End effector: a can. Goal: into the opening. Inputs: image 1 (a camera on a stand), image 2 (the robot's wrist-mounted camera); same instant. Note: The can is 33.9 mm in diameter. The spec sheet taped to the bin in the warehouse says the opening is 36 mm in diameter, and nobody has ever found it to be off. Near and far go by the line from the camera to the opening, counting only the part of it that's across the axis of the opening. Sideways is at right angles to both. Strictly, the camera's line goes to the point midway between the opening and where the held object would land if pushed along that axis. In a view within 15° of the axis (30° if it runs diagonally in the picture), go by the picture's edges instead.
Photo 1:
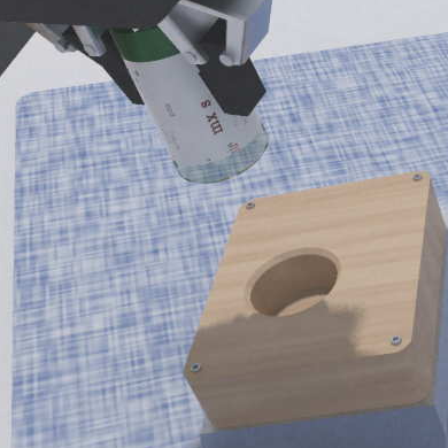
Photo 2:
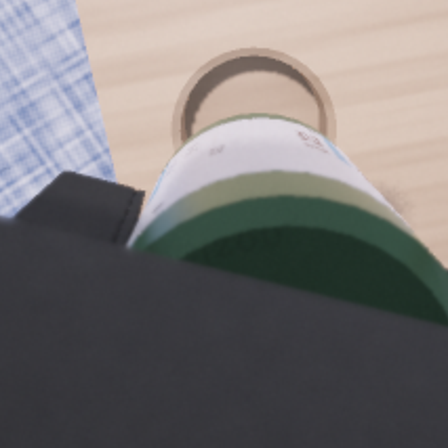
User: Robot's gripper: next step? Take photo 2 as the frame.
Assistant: Move the can 1.5 mm right and 5.1 mm up in the image. Then push it straight in.
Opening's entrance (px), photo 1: [292, 280]
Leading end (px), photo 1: [225, 157]
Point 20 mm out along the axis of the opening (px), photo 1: [275, 242]
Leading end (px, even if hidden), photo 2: [258, 215]
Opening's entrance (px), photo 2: [254, 130]
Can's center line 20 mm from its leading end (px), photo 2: [263, 251]
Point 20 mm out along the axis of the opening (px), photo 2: [257, 143]
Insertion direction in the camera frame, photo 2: [-0.06, -0.20, 0.98]
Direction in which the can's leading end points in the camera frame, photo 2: [-0.06, -0.20, 0.98]
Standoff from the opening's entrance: 64.3 mm
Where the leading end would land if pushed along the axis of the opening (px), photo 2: [248, 151]
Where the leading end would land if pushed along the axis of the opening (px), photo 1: [284, 289]
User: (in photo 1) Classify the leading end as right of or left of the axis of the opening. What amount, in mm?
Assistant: 4.2 mm left
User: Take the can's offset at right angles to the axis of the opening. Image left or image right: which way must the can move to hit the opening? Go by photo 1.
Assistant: Image right
